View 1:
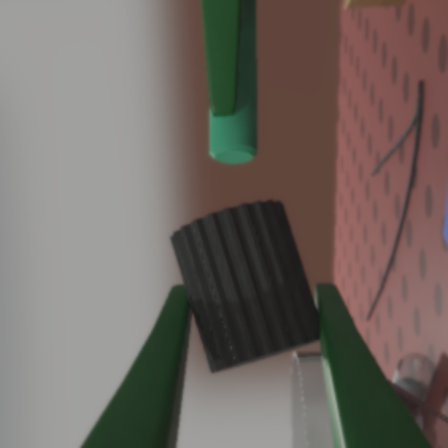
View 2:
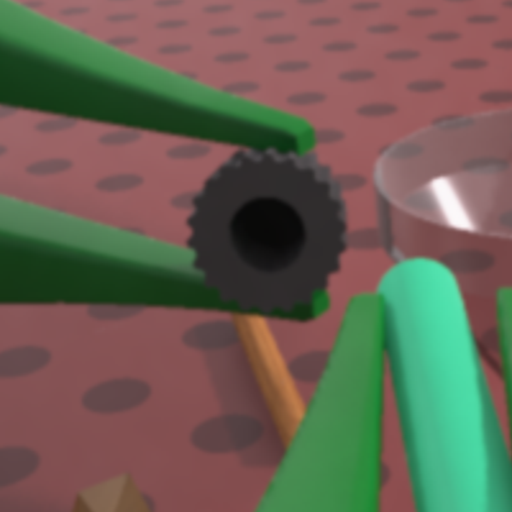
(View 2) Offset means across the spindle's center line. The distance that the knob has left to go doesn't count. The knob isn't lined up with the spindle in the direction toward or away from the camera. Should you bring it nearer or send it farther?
Farther
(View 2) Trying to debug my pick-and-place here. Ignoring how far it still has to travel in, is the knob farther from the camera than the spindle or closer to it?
Closer
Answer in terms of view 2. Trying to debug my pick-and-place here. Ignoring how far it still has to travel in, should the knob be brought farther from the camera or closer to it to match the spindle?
Farther
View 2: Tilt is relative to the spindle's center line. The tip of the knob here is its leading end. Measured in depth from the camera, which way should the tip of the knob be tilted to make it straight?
Away from the camera
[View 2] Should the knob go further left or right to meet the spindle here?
right
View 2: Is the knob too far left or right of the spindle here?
left
